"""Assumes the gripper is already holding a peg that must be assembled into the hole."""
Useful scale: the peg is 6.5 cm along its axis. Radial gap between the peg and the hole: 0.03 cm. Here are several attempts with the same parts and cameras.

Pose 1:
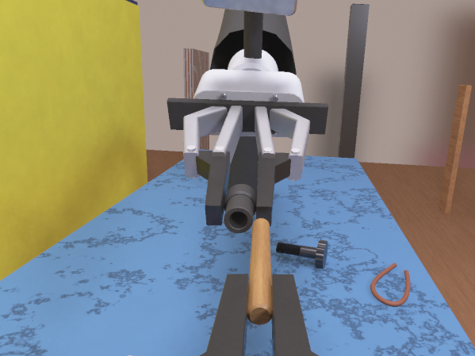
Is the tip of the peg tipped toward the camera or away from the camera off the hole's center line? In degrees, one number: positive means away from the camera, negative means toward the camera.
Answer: 1

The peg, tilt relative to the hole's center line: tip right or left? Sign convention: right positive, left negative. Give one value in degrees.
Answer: 0
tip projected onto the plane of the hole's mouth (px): (261,224)

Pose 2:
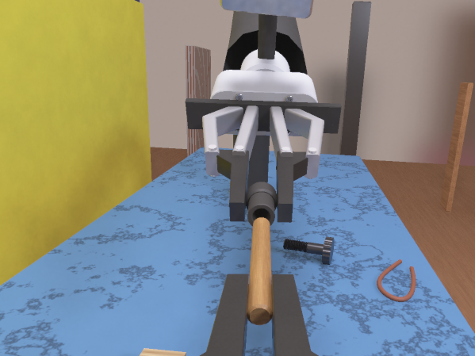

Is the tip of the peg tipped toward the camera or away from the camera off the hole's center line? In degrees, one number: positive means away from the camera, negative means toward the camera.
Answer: 0

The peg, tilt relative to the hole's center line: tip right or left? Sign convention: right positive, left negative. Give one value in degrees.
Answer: 0
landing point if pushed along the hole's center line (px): (261,217)

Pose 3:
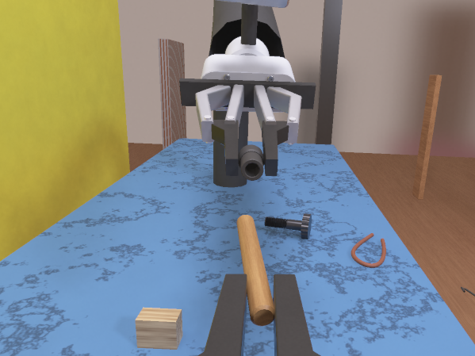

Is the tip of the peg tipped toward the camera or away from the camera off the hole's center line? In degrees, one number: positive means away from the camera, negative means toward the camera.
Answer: -1

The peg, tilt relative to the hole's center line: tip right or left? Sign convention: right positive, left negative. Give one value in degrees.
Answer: -4
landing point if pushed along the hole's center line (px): (243,180)

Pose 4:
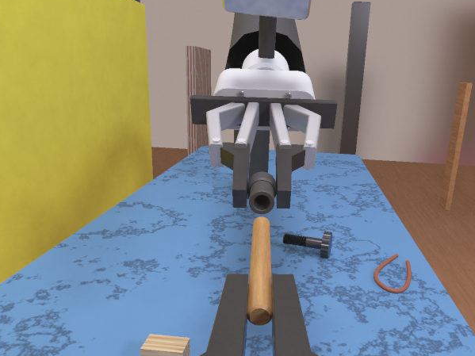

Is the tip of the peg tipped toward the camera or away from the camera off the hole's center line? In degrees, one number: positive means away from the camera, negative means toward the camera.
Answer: 0

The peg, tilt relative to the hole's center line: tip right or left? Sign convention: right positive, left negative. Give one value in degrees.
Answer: 0
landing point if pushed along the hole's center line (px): (261,202)

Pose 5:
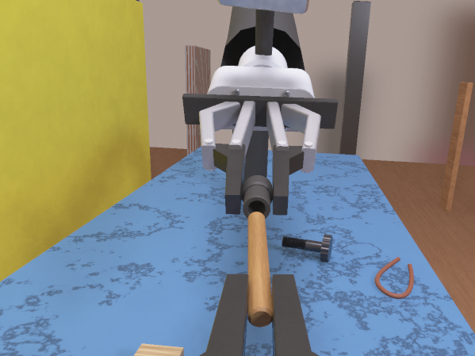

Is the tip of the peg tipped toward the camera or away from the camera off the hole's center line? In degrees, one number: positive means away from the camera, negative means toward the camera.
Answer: -3

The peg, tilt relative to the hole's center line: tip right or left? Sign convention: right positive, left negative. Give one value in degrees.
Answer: -2
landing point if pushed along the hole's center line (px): (256,209)
